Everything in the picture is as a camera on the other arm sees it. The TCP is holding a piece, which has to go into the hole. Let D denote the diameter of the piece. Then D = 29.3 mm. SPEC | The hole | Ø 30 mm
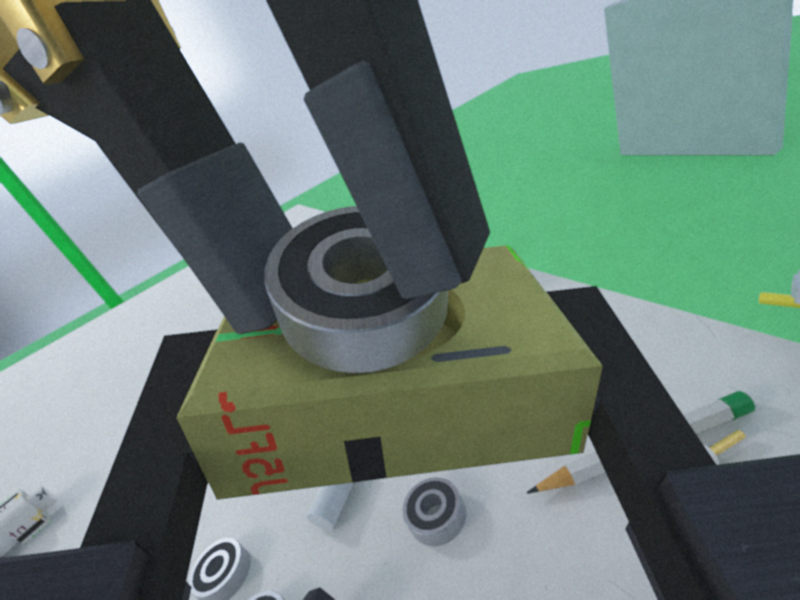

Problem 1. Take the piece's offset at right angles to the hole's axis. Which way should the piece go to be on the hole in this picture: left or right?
right
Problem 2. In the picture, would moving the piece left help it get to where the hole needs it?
No
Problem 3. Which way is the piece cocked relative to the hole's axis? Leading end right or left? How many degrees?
0°
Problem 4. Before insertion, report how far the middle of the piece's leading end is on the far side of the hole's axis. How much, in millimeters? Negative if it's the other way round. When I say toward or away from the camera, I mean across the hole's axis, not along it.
-5.0
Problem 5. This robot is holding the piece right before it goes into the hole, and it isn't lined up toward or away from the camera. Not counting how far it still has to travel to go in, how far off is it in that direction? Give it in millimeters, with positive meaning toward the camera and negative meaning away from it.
+5.0 mm
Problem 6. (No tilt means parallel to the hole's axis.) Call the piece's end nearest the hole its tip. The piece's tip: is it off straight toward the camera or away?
Away, by 16°.
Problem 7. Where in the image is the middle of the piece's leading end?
(363,301)
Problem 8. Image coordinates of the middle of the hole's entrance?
(386,312)
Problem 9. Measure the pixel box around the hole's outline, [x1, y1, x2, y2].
[308, 275, 464, 362]
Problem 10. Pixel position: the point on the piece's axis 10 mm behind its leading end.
(357,259)
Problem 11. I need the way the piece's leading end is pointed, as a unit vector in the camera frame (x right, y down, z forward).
[0.04, 0.67, 0.74]
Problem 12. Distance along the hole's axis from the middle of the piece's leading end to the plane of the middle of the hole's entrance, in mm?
6.1 mm
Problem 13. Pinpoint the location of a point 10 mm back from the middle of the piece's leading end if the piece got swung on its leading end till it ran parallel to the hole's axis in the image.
(356,249)
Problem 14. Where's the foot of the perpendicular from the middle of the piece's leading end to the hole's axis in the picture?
(383,285)
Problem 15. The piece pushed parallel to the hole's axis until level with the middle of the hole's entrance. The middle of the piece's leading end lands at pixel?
(367,330)
